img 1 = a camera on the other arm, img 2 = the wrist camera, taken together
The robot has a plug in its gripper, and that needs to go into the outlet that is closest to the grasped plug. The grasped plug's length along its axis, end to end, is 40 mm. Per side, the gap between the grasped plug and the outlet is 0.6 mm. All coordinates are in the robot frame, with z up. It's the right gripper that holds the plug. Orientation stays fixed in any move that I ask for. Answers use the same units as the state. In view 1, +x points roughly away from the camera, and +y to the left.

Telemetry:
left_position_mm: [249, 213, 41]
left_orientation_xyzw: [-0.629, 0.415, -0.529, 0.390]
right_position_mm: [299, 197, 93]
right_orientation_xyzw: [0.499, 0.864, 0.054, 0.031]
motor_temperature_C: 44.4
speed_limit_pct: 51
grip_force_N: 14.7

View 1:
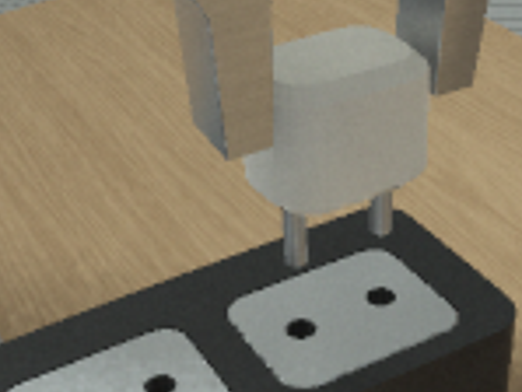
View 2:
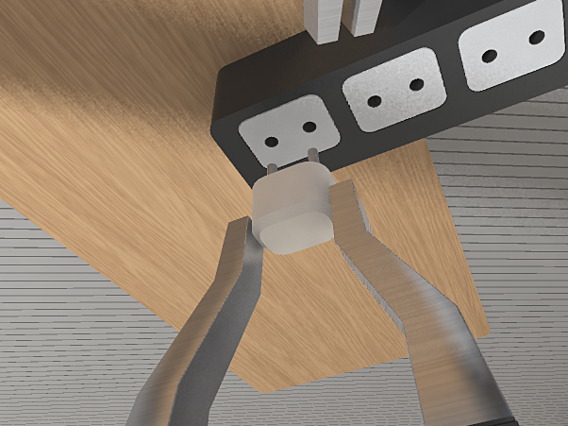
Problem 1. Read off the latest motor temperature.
44.4 C
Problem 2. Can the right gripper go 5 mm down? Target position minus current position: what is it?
[0, 0, -5]
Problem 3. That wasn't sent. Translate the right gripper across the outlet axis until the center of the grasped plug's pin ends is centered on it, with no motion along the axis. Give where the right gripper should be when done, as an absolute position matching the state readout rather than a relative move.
[299, 197, 93]
